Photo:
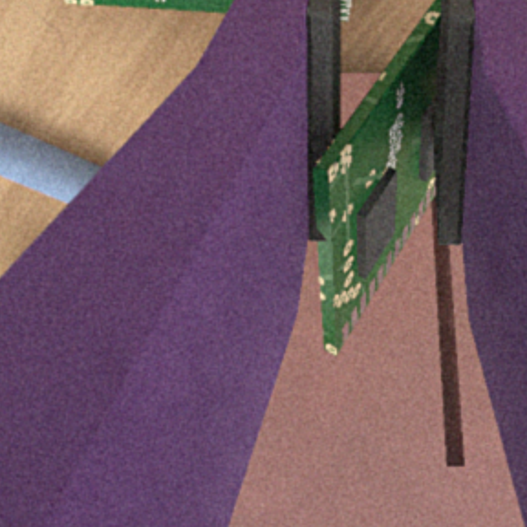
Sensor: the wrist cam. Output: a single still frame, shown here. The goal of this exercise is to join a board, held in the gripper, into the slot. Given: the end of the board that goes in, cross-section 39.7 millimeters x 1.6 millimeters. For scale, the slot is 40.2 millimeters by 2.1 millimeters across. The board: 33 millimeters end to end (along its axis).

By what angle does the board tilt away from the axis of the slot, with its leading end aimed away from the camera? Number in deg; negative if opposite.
0

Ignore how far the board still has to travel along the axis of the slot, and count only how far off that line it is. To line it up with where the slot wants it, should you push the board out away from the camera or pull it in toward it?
Pull in

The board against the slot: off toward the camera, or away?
away

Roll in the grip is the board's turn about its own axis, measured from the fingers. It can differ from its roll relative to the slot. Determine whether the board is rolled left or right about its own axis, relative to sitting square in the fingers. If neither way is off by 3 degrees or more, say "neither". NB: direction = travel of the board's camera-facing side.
left

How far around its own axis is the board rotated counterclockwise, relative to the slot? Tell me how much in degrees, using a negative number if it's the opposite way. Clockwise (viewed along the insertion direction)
-29

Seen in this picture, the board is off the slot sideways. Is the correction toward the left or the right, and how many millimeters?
Toward the right, 5.0 mm

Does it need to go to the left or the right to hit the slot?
right
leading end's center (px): (413, 218)
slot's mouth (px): (445, 304)
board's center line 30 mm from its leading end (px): (423, 49)
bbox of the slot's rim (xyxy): [429, 173, 464, 467]
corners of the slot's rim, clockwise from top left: (429, 173), (444, 173), (464, 467), (446, 467)
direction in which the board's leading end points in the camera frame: [0.00, 0.69, 0.73]

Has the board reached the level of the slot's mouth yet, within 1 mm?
no
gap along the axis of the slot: 11.3 mm
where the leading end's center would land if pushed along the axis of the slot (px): (409, 268)
